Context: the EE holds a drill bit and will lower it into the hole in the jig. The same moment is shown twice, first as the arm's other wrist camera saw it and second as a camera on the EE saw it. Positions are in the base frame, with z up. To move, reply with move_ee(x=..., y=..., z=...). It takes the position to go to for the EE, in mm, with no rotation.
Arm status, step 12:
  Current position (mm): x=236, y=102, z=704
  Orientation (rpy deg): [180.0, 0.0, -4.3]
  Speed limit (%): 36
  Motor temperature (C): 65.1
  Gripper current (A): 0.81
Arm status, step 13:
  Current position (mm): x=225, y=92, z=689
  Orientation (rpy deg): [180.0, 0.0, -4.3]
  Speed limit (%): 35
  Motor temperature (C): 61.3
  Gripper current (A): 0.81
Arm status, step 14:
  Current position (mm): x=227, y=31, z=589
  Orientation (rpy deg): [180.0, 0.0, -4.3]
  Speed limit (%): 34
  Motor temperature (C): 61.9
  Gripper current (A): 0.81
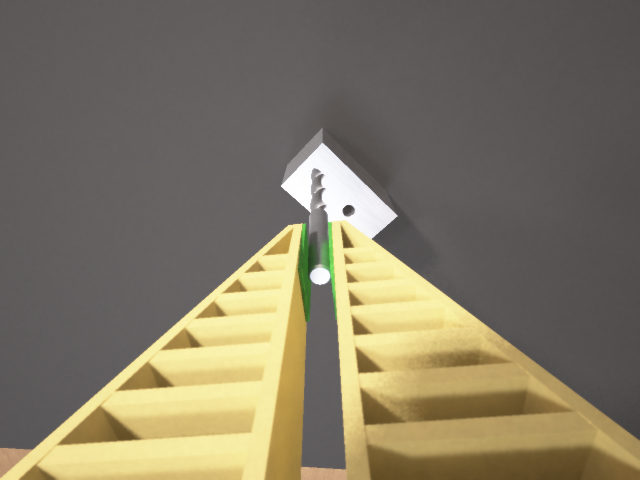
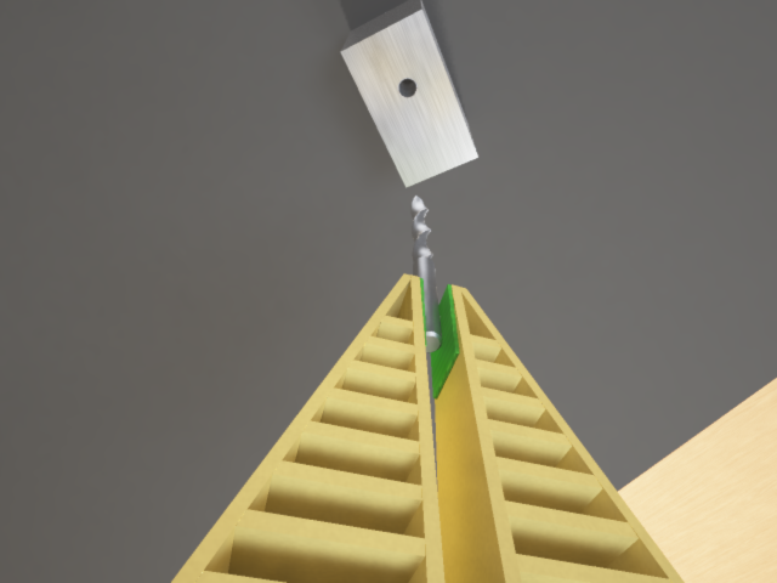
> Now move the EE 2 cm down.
move_ee(x=227, y=31, z=569)
